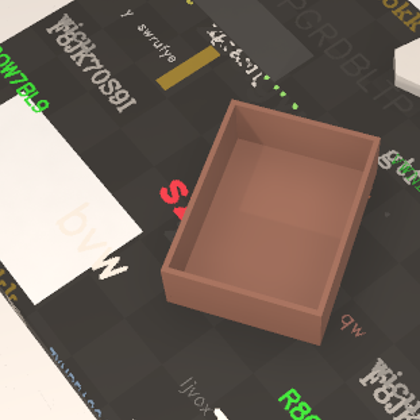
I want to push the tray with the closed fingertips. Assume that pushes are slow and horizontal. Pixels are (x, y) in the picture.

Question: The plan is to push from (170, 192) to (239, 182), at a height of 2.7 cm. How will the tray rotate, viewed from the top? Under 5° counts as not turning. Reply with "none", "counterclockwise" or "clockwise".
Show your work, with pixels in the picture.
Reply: In the picture, it goes mostly right.
The center of mass is at (274, 223). Projected to the push's height, it's at (274, 217).
The push's line passes above the center of mass.
Pushing right, above the center of mass, turns it clockwise.
Answer: clockwise
